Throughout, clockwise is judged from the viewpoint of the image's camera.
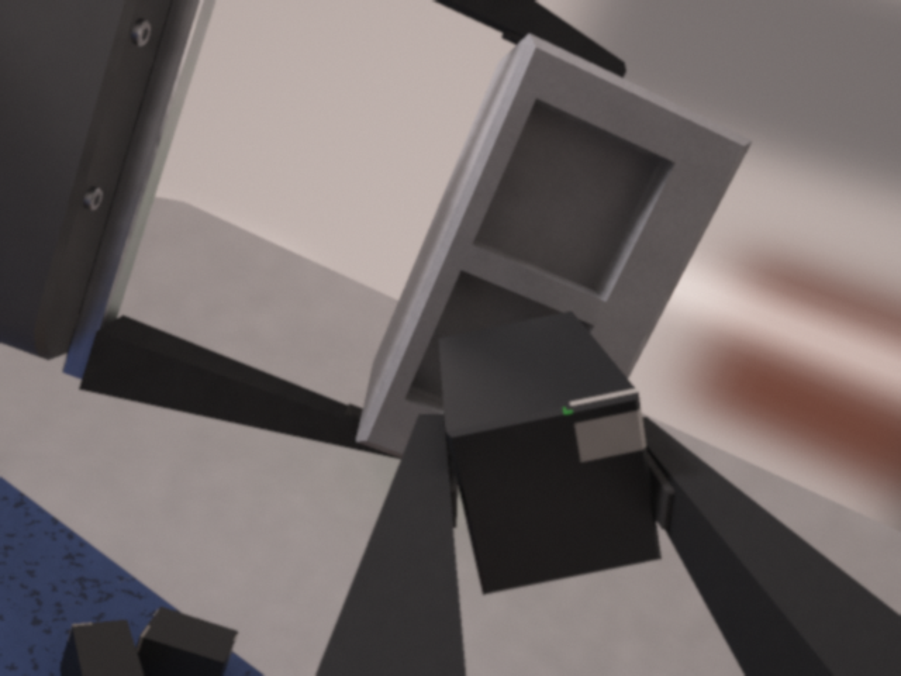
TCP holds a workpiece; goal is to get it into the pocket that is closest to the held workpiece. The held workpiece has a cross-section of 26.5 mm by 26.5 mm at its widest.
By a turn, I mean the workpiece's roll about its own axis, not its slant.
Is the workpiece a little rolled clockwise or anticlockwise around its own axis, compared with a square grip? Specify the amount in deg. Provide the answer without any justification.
Anticlockwise, 13 degrees
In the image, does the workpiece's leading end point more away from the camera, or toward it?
Away
